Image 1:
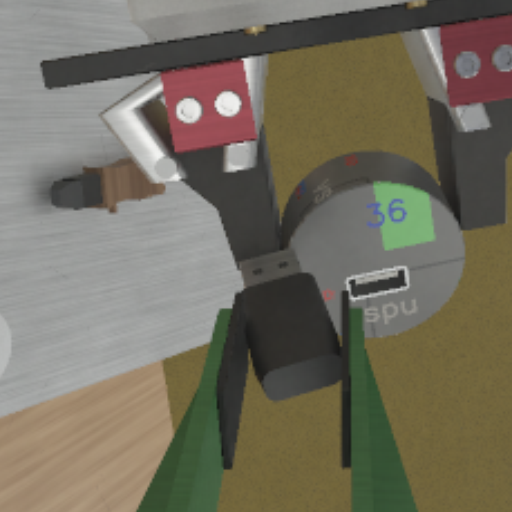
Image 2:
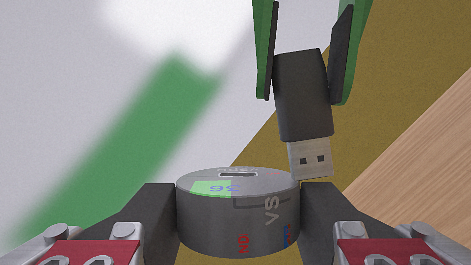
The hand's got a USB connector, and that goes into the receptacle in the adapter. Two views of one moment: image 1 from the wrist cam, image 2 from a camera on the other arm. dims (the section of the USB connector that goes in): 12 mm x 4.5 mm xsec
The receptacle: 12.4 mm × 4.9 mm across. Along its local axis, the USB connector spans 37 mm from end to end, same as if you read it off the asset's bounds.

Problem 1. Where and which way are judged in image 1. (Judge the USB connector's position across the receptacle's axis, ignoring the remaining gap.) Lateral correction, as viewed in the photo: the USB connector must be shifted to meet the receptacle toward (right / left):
Right
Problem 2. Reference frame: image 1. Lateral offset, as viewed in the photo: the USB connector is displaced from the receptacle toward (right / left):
Left
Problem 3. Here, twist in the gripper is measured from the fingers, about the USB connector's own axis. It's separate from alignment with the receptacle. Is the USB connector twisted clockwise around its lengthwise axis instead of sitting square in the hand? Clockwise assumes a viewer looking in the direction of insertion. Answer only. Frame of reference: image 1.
No
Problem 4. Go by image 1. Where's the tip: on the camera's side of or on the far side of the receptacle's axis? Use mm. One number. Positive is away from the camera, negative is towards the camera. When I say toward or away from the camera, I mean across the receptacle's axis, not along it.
-11.1
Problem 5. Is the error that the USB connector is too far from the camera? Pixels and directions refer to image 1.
No
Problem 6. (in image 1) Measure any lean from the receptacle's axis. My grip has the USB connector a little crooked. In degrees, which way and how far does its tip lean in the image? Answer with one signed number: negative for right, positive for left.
8°
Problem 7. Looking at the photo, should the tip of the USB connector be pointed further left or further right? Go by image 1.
It should be pointed further right.
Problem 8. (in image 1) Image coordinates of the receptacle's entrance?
[377, 283]
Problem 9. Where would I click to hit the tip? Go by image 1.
[267, 262]
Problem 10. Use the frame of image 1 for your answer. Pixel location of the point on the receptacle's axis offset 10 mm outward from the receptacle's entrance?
[385, 310]
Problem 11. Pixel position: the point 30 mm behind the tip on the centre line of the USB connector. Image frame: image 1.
[295, 350]
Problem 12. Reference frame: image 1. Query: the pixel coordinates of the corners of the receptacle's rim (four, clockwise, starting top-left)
[348, 279], [403, 268], [406, 286], [352, 297]
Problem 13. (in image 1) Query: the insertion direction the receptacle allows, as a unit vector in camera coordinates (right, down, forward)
[-0.12, -0.40, 0.91]
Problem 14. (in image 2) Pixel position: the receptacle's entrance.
[238, 174]
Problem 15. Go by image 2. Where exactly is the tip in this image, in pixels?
[312, 177]
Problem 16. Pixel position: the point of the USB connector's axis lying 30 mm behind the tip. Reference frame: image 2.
[298, 78]
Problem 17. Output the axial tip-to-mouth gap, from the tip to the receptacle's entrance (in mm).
1.3 mm
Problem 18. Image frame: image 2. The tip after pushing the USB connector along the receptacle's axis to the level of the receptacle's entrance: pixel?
[312, 181]
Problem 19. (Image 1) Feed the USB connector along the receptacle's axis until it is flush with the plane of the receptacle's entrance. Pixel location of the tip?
[267, 259]
